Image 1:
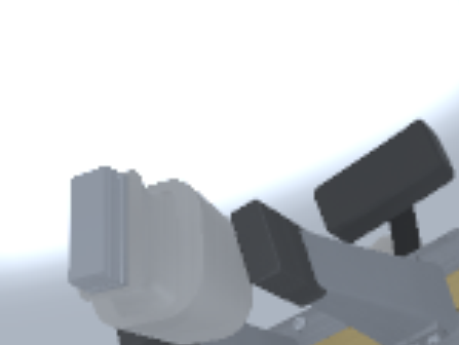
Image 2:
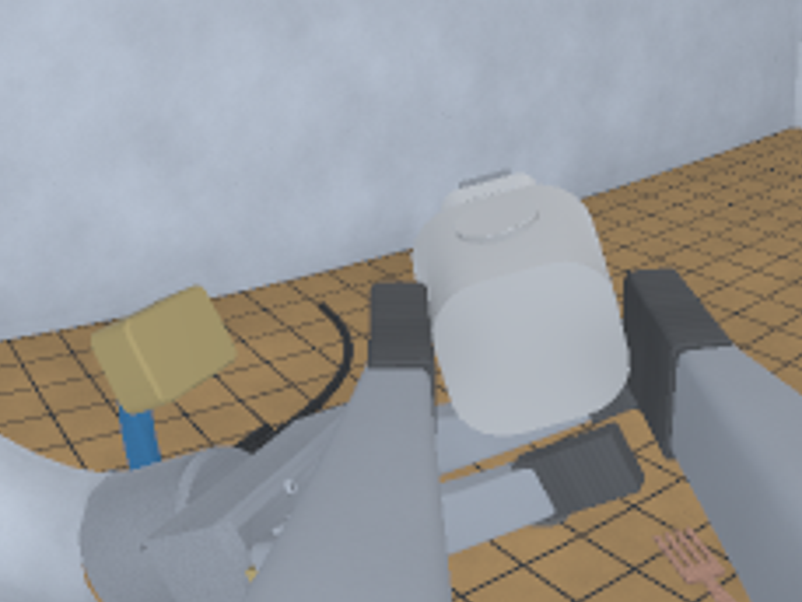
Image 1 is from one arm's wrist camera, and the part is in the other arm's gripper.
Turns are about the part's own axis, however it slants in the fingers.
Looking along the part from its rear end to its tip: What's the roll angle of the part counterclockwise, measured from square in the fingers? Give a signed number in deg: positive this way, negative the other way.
14.3
